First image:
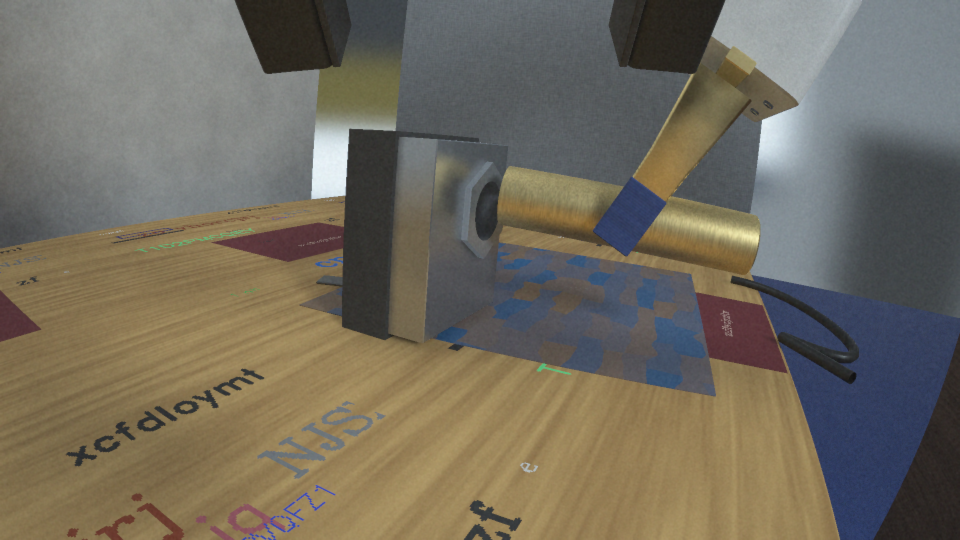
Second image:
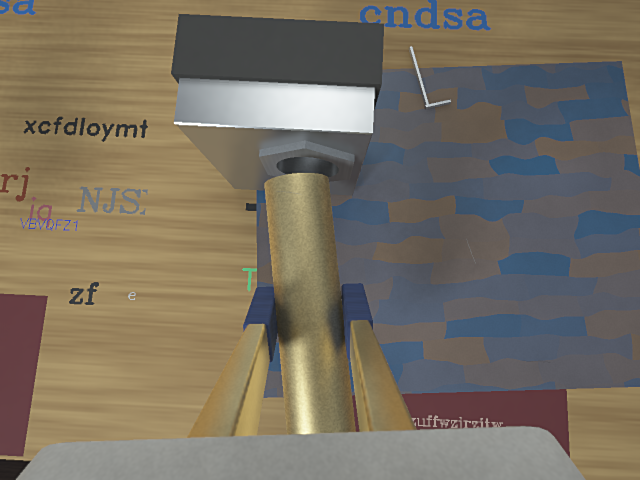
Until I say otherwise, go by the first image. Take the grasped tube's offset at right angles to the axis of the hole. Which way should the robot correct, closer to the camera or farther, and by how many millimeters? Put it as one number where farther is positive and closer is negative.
+5.1 mm

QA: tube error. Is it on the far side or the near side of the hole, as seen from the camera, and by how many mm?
Near side, 5.1 mm

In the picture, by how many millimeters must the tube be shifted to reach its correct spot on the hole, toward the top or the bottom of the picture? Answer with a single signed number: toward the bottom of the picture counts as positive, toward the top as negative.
+9.0 mm

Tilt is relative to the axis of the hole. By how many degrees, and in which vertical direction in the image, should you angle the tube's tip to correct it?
1.9° down

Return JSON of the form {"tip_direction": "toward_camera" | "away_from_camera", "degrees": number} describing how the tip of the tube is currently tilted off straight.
{"tip_direction": "toward_camera", "degrees": 9.7}

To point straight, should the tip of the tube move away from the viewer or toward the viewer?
away

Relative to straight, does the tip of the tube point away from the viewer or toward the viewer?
toward
